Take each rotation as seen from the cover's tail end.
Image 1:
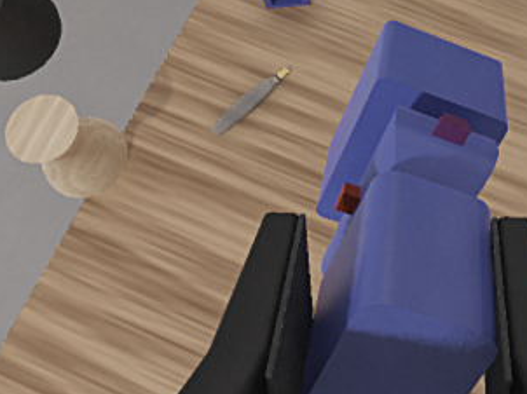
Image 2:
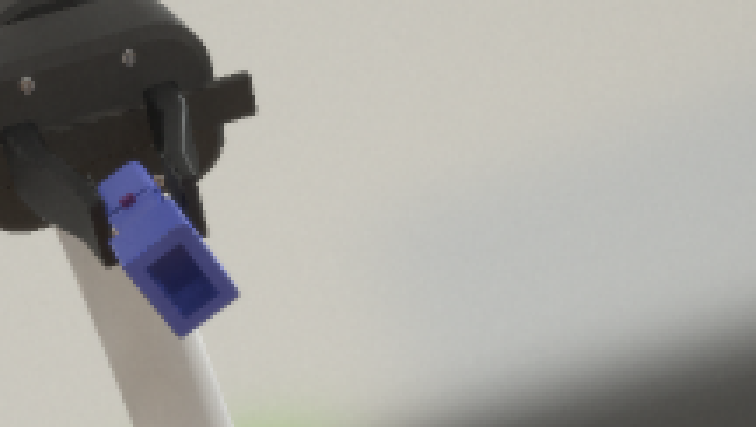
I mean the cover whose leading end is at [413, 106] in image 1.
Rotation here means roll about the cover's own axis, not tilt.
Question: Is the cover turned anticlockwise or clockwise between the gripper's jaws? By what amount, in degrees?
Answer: 22° clockwise
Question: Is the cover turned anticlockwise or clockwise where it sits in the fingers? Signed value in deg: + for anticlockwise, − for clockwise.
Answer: -22
